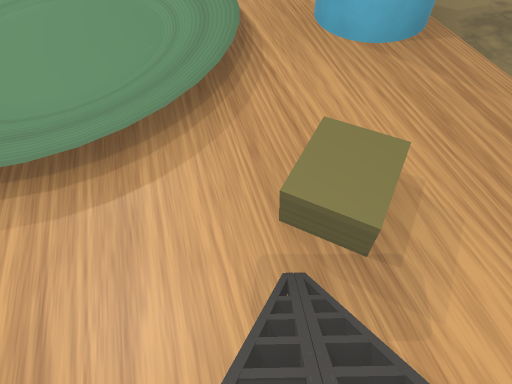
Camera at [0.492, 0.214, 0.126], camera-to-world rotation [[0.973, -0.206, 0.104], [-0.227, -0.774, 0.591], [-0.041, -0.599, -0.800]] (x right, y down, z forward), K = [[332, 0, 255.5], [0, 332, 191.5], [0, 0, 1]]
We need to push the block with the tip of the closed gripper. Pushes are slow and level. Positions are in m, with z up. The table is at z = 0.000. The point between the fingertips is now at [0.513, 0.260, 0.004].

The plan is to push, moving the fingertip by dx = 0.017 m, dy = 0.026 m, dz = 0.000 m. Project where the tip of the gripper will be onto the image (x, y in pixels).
[312, 212]

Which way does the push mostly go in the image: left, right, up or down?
up

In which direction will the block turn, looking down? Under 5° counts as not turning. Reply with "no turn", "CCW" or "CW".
CW
